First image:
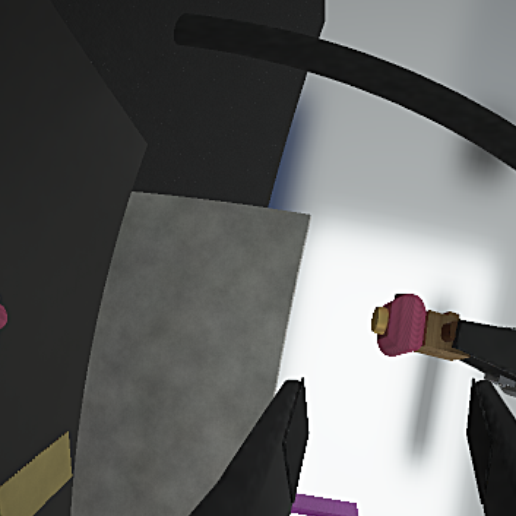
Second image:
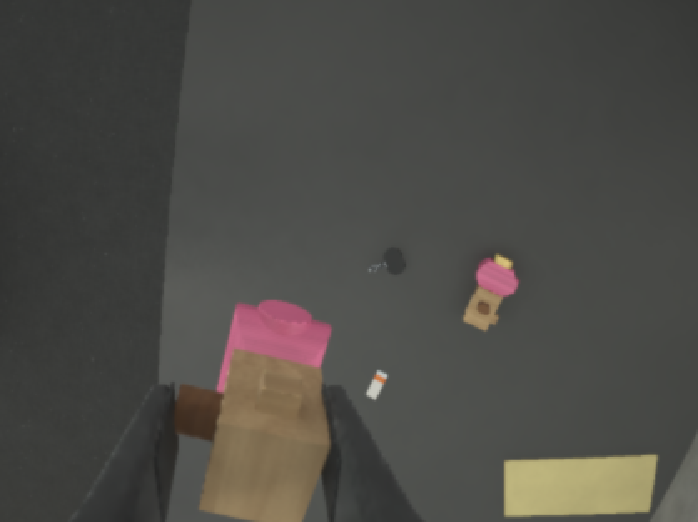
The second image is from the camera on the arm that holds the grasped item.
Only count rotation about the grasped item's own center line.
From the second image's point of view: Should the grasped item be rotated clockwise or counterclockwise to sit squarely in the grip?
Counterclockwise

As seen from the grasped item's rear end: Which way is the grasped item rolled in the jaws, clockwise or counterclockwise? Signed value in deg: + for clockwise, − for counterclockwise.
12

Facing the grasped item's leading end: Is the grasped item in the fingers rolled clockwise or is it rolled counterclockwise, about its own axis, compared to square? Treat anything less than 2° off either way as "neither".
Counterclockwise

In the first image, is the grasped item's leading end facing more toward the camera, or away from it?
Toward
